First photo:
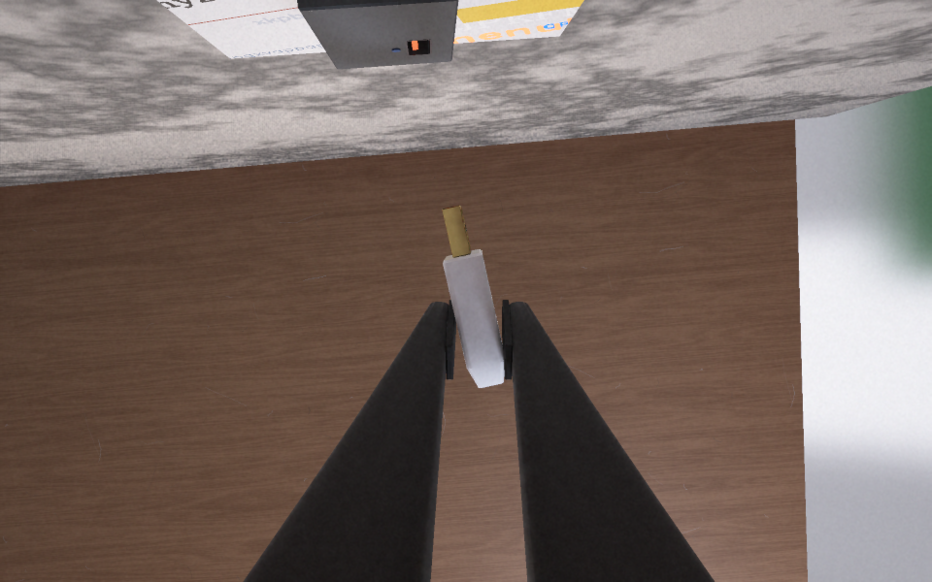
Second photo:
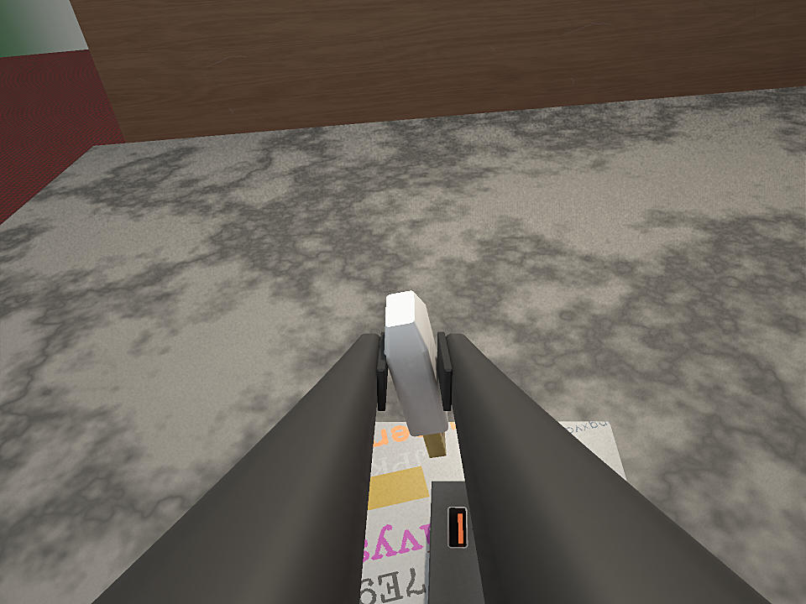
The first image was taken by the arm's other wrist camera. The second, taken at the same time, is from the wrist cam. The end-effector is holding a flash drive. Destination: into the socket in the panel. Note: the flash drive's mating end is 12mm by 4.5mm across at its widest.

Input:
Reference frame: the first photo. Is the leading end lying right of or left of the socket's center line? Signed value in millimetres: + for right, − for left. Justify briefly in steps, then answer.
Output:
Leading end at (451, 207), socket at (419, 47)
Gap along the axis ≈ 37.6 mm
Pushed straight in, it lands at (438, 49)
Its miss has a component of 18.9 px right
Scale that way ≈ 4.22 px/mm
Offset = 18.9 / 4.22 = 4.5 mm
Answer: 4.5

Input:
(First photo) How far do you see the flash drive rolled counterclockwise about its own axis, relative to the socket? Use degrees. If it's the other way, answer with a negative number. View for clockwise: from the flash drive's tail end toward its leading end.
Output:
4

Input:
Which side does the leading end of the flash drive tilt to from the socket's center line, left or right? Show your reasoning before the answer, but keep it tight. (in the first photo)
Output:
Leading end at (451, 207)
30 mm back along its center line: (478, 324)
If it were straight, that would be at (462, 326)
The difference has a component of 16.1 px right
At about 3.98 px/mm, that's 16.1 / 3.98 = 4.0 mm
Its tail end leans asin(4.0 / 30) = 8° that way, so its leading end points left
Answer: left

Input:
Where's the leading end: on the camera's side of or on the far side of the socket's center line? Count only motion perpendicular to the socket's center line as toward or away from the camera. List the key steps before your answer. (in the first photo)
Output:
The first photo: leading end at (451, 207), socket at (419, 47)
The second photo: leading end at (436, 439), socket at (457, 526)
Let g be the gap along the axis, d the offset away from the first photo's camera, and s the offset to the right in the first photo
s ≈ 4.5 mm
In the first photo it looks 37.1 mm out along the axis: 0.97 g + 0.25 d = 37.1
In the second photo it looks 21.6 mm out along the axis: 0.51 g + 0.86 d + 0.01 s = 21.6
Solving: g = 37.5 mm, d = 2.8 mm
Answer: far side
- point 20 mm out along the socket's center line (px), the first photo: (426, 134)
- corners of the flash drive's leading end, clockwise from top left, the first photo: (441, 208), (460, 204), (461, 205), (444, 209)
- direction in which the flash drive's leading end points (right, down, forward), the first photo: [-0.22, -0.97, -0.12]
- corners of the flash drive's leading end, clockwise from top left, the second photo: (427, 422), (443, 420), (446, 456), (429, 458)
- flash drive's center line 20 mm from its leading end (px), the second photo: (422, 386)
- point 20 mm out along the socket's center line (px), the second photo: (455, 487)
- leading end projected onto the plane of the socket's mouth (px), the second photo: (442, 518)

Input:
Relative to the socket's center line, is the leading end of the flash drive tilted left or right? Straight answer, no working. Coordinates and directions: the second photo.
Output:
right

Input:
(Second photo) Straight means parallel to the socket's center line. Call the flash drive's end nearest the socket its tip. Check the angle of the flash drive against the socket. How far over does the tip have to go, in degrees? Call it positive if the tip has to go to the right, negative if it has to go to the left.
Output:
-8°

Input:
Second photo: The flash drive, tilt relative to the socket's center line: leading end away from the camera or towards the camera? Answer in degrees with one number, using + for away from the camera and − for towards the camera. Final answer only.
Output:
0

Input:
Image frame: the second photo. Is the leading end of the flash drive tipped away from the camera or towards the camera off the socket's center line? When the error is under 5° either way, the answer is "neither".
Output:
neither
